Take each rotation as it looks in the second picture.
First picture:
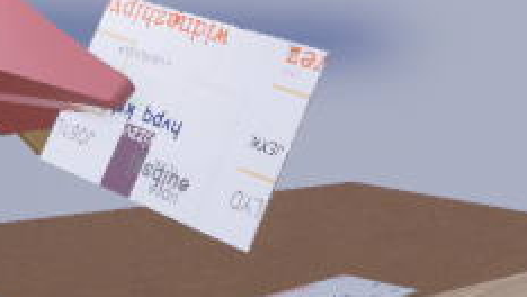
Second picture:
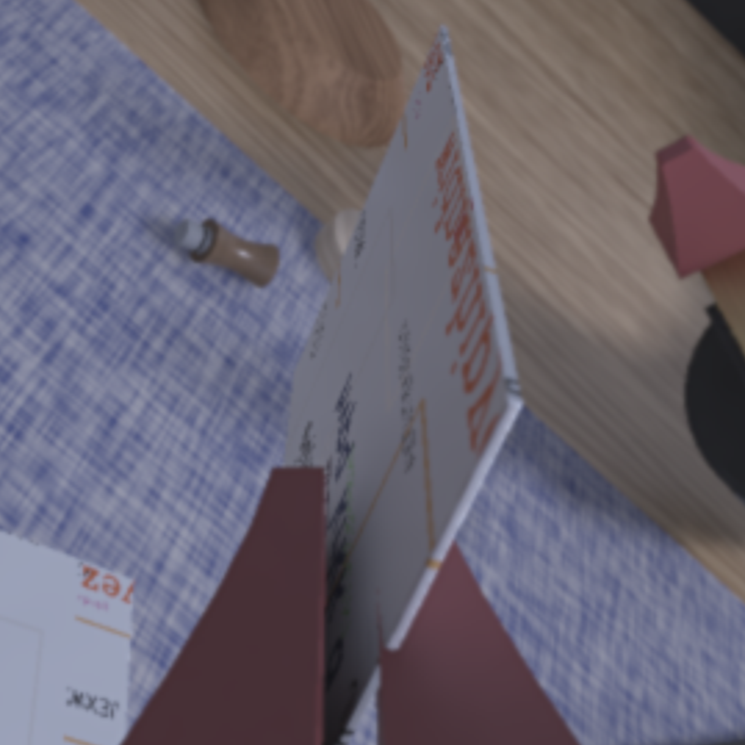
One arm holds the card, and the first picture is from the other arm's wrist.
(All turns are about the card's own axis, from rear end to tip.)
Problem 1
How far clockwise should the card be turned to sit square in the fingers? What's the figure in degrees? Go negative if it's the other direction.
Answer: -21.2
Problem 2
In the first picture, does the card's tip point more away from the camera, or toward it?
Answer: Toward
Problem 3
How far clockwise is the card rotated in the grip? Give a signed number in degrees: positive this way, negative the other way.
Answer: 21.2
